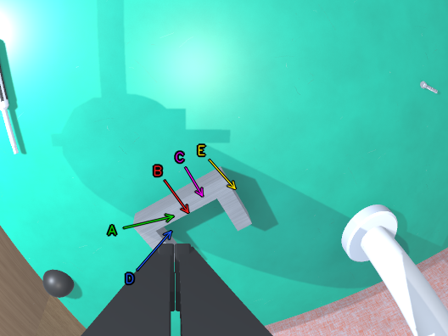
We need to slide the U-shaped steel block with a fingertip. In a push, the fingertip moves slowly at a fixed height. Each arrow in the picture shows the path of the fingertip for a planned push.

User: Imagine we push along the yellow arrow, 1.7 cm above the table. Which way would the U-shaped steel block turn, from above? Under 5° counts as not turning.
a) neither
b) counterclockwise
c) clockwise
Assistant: c
